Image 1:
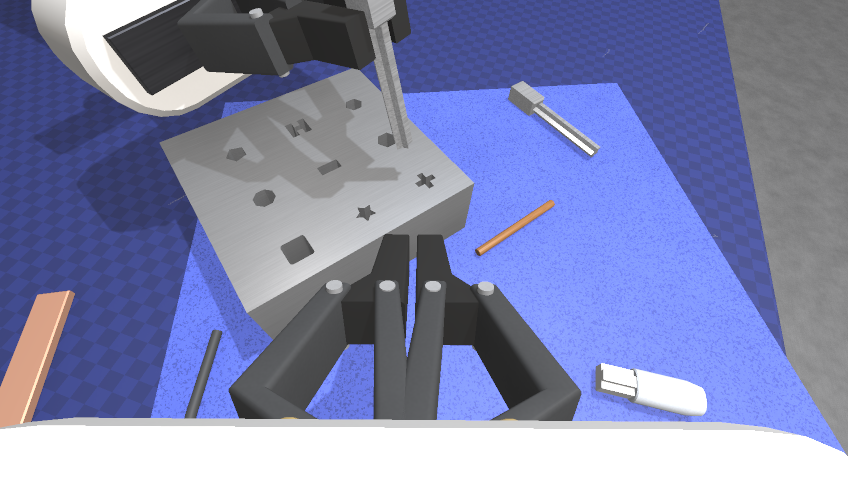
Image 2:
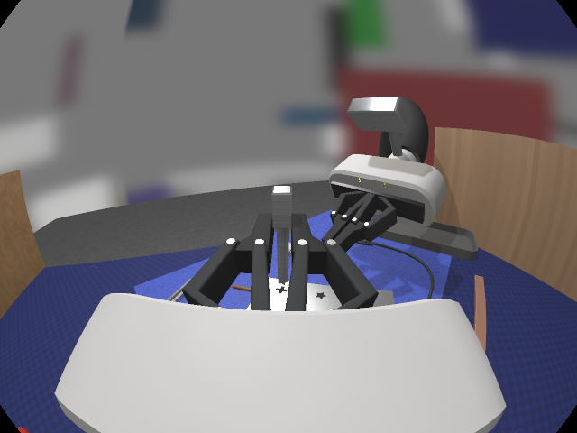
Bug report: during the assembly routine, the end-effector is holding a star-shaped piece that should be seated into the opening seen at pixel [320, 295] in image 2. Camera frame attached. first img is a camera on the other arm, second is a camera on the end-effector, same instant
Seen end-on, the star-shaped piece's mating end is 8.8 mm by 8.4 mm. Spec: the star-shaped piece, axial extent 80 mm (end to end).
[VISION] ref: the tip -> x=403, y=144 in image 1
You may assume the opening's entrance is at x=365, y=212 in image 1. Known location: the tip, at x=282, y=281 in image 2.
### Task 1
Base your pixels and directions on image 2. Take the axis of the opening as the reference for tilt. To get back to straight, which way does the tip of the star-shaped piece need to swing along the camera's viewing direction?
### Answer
Toward the camera

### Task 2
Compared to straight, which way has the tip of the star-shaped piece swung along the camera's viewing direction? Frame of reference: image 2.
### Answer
Away from the camera

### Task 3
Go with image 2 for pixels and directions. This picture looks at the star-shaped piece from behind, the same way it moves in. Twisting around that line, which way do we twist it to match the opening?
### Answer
Clockwise.

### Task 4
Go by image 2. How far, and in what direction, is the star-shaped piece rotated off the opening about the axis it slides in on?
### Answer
16 degrees counterclockwise

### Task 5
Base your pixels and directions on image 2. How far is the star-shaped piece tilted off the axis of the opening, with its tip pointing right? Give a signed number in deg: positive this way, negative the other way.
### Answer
-3

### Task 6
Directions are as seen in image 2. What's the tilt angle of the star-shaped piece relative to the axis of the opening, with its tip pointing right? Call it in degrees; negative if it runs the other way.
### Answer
-3

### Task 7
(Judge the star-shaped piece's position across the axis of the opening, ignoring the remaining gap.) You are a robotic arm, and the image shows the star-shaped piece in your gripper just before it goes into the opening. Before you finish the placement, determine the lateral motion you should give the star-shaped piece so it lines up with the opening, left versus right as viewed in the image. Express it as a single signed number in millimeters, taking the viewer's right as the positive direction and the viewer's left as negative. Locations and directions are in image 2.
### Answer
+32.1 mm

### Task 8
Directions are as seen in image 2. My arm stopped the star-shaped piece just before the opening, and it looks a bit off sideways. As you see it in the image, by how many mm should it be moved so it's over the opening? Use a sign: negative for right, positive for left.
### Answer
-32.1 mm

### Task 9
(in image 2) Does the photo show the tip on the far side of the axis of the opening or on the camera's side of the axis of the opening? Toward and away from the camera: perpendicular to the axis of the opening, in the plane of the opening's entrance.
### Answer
camera's side

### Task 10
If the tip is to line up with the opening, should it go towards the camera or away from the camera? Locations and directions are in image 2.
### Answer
away

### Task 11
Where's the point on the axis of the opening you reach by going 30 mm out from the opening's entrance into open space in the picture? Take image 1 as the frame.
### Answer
x=358, y=170

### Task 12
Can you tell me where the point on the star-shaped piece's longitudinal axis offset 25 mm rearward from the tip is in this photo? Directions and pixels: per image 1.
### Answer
x=392, y=97

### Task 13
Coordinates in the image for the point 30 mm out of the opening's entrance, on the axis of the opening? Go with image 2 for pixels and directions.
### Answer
x=322, y=267

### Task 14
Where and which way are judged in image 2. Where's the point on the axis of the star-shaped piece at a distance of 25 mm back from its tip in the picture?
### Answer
x=282, y=258

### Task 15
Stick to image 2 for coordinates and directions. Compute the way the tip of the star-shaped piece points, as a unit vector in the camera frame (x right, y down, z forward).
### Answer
[-0.01, 0.86, 0.52]

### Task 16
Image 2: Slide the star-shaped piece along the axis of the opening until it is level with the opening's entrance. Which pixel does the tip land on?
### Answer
x=283, y=298

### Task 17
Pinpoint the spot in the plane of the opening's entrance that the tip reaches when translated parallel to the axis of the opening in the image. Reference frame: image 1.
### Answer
x=404, y=171

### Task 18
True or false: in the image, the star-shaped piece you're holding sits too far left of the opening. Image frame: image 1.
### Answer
False

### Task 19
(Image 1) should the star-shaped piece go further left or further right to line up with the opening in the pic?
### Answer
further left
